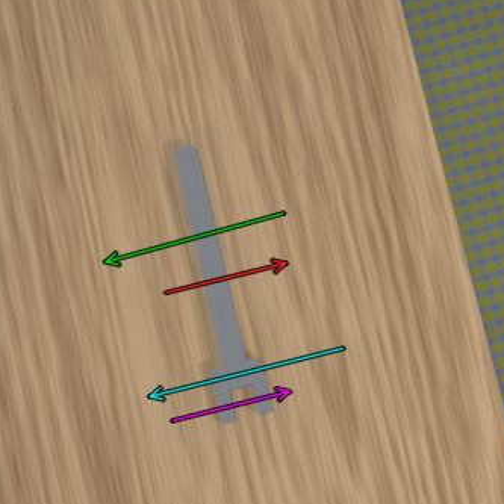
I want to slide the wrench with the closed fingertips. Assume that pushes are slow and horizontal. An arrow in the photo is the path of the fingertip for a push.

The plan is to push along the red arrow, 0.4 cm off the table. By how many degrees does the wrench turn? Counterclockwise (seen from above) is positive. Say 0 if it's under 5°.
-36
